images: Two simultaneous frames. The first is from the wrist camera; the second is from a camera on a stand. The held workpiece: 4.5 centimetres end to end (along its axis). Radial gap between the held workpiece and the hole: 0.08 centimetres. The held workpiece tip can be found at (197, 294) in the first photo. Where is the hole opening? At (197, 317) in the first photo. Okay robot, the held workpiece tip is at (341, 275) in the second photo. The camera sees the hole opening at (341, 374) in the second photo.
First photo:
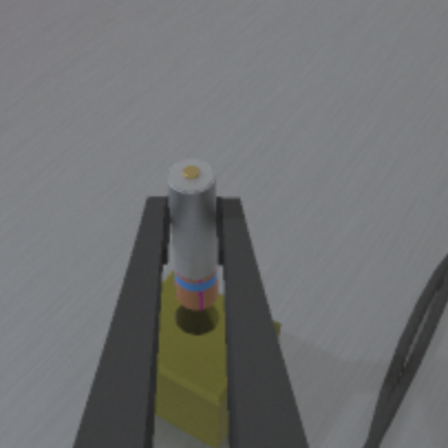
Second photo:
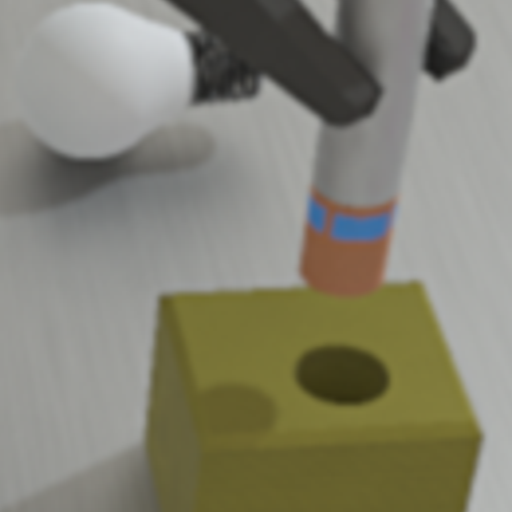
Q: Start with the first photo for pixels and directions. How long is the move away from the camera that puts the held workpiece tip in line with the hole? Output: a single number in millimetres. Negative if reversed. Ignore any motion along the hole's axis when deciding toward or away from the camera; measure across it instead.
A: 3
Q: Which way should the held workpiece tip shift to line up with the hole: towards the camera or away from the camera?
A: Away
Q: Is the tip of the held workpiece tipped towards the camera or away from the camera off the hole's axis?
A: Away
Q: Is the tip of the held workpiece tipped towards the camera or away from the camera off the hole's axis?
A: Away
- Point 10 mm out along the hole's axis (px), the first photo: (197, 294)
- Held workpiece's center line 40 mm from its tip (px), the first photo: (191, 187)
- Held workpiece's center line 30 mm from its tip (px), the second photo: (376, 53)
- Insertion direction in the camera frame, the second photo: [-0.01, 0.72, 0.70]
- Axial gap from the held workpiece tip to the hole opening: 14 mm
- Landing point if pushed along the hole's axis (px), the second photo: (326, 364)
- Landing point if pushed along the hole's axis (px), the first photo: (196, 325)
